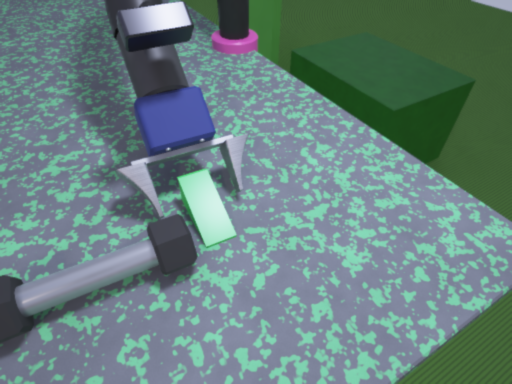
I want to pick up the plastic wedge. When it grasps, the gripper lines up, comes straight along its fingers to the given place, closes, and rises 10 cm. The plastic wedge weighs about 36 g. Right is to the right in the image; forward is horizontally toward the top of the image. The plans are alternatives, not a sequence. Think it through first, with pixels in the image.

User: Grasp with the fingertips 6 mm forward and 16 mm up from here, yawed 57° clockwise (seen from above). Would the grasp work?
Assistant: Open fingertips: (170, 174) and (235, 203)
Their height above the table: 27 mm
Way in: clear.
The fingers overlap it by 17 mm from their tips.
They meet a corner or a slope.
That's too steep for friction to hold.
Answer: No.

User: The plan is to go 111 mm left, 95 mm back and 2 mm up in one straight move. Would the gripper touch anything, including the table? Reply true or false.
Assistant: Path of the gripper's tip: (202, 203) to (50, 285)
Height above the table: 11 mm to 13 mm
After 25 mm, a finger hits the plastic wedge at (220, 200).
Answer: true

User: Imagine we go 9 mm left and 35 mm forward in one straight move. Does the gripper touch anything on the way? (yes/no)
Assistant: Path of the gripper's tip: (202, 203) to (197, 180)
Height above the table: 11 mm to 11 mm
Nothing is in the way.
Answer: no

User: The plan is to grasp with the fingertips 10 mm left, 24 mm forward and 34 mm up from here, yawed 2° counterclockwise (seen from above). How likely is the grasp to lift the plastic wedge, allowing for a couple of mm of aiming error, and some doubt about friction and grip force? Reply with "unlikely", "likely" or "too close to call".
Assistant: Open fingertips: (152, 175) and (228, 151)
Their height above the table: 45 mm
Way in: clear.
Between the pads: nothing. They close 12 mm short of it.
Answer: unlikely

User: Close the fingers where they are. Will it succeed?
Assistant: Open fingertips: (163, 216) and (238, 191)
Their height above the table: 11 mm
Way in: clear.
The fingers overlap it by 34 mm from their tips.
Width at the pads: 30 mm
Once gripped, the pads press on it head-on.
Weight: about 36 g
Center of mass: (203, 203)
The pads can hold that.
Answer: Yes.

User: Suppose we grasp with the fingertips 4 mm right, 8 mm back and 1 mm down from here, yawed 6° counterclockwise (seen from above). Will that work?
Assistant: Open fingertips: (167, 227) and (239, 195)
Their height above the table: 10 mm
Way in: clear.
The fingers overlap it by 42 mm from their tips.
Width at the pads: 32 mm
Once gripped, the pads press on it head-on.
Weight: about 36 g
Center of mass: (203, 203)
The pads can hold that.
Answer: Yes
